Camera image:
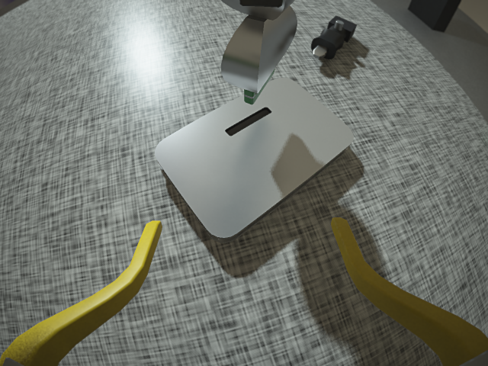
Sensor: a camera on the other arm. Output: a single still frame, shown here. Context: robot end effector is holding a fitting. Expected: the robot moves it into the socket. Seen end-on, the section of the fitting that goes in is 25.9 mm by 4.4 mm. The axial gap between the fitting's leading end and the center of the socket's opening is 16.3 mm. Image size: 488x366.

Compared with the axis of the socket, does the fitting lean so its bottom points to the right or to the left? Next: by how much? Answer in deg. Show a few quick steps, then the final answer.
Bottom at (260, 86)
30 mm back along its center line: (265, 29)
If it were straight, that would be at (266, 29)
The difference has a component of 1.5 px to the left
At about 2.7 px/mm, that's 1.5 / 2.7 = 0.6 mm
Its rear end leans asin(0.6 / 30) = 1° that way, so its bottom points to the right
Answer: Right, 1°
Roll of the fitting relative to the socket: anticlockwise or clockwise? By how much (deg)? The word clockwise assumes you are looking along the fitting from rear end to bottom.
Anticlockwise, 26°
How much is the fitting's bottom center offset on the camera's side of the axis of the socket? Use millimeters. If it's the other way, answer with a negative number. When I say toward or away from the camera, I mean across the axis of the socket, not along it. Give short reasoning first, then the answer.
Bottom at (260, 86), socket at (249, 120)
Gap along the axis ≈ 16.3 mm
Pushed straight in, it lands at (257, 110)
Its miss has a component of 11.0 px further from the camera
Scale that way ≈ 1.5 px/mm
Offset = 11.0 / 1.5 = 7.3 mm
Answer: -7.3
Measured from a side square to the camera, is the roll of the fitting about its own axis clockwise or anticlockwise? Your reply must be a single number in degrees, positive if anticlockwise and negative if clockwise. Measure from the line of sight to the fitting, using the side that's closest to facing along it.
-20
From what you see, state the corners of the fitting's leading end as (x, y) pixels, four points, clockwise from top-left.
(266, 70), (274, 73), (252, 105), (243, 102)
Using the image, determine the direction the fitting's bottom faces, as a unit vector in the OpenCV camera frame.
[-0.02, 0.43, 0.90]
